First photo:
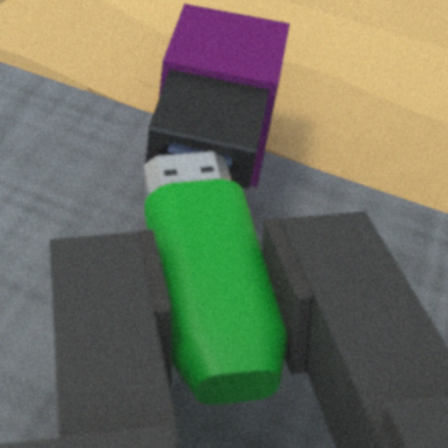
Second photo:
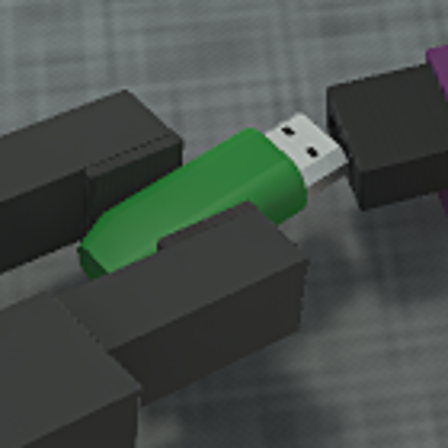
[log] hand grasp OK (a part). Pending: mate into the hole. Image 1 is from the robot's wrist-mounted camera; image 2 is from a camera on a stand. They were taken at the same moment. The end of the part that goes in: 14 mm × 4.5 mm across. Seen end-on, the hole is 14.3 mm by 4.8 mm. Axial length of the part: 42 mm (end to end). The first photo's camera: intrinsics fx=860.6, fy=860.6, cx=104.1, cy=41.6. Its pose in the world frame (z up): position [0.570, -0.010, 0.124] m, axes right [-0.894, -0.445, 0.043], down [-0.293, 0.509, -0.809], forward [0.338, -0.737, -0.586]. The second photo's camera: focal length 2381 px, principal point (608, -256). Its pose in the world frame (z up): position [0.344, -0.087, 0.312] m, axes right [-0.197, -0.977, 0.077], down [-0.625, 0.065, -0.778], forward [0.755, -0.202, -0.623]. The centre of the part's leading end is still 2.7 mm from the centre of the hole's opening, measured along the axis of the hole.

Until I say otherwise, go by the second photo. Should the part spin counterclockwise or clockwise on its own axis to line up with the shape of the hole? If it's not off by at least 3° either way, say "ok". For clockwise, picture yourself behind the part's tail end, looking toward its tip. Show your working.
Across its tip, its midline runs from (295, 115) to (349, 162)
Matched to the hole, that would run from (295, 113) to (349, 164)
So it's rolled about 4° counterclockwise
Answer: Clockwise
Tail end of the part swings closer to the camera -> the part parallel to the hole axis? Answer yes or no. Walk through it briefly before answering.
If it were straight, the part would be seen about 79° from end-on
It's seen about 66° from end-on
Its tail end leans 79 - 66 = 13° closer to the camera, so its tip points farther from the camera
Answer: No
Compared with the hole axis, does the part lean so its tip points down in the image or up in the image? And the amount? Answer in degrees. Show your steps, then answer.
Tip at (322, 138)
30 mm back along its center line: (166, 234)
If it were straight, that would be at (136, 184)
The difference has a component of 55.9 px down in the image
At about 6.55 px/mm, that's 55.9 / 6.55 = 8.5 mm
Its tail end leans asin(8.5 / 30) = 16° that way, so its tip points up in the image
Answer: Up, 16°
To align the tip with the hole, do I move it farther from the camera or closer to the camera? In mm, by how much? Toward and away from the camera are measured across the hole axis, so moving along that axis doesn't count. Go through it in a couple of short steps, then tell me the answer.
The second photo: tip at (322, 138), hole at (342, 149)
The first photo: tip at (184, 162), hole at (198, 159)
Let g be the gap along the axis, d the offset away from the second photo's camera, and s the offset downward in the second photo
s ≈ -2.4 mm
In the second photo it looks 2.7 mm out along the axis: 0.98 g + 0.2 d = 2.7
In the first photo it looks -2.3 mm across the axis (right is positive): -0.58 d + 0.82 s = -2.3
Solving: g = 2.6 mm, d = 0.6 mm
Answer: Closer, 0.6 mm
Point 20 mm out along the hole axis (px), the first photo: (175, 244)
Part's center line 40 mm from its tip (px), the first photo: (234, 372)
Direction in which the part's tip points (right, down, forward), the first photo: [-0.10, -0.60, 0.80]
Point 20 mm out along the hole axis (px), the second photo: (220, 179)
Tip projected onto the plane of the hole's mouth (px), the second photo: (338, 134)
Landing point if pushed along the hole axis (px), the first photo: (187, 152)
